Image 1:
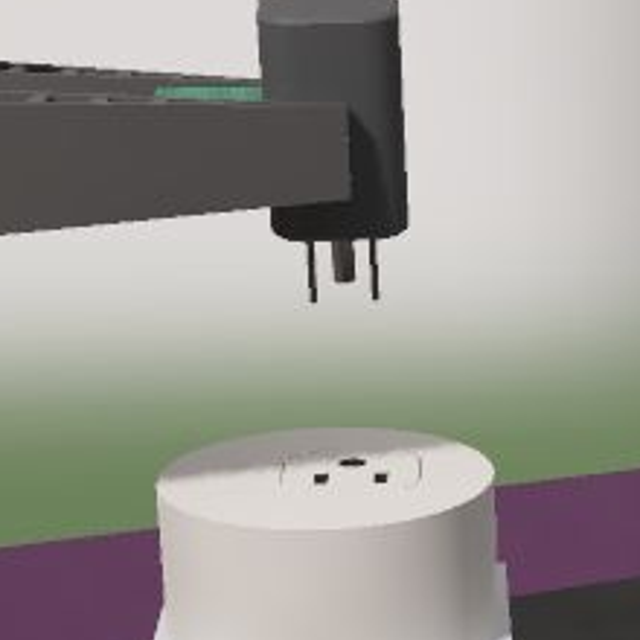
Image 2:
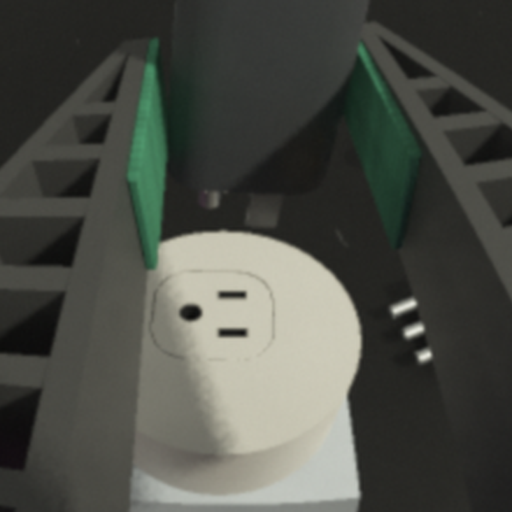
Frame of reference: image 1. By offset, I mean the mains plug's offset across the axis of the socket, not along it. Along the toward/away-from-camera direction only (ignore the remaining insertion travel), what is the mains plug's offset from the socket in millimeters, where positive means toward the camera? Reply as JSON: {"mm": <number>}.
{"mm": 4.3}
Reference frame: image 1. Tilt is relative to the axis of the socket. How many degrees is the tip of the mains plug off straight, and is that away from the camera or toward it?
5°, away from the camera
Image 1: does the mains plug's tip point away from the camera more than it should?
yes
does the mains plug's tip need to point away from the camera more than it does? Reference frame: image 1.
no
